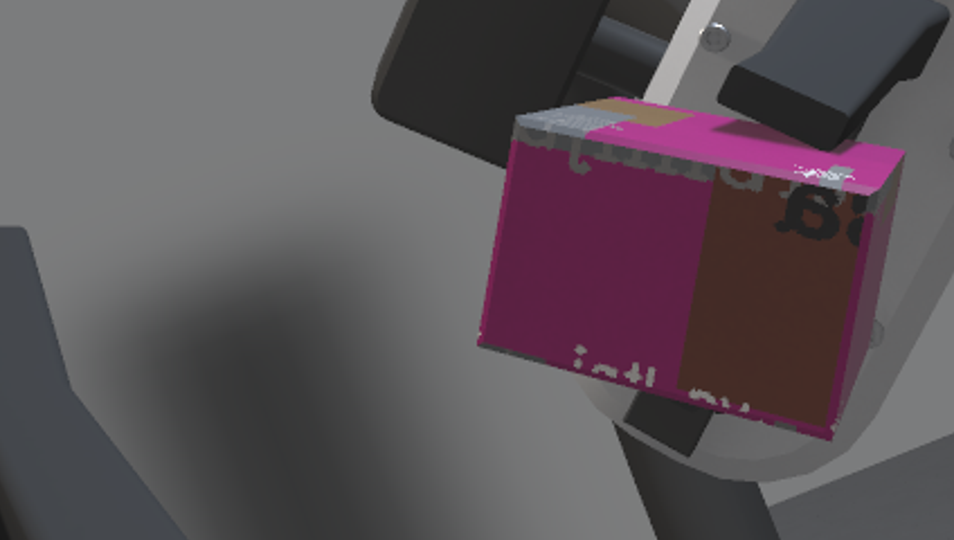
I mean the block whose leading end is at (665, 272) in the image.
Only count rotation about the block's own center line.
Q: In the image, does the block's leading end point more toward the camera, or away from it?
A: toward
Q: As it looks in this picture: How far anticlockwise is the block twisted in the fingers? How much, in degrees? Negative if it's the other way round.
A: 15
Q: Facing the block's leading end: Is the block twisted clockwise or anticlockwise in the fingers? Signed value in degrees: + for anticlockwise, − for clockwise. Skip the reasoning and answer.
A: 15
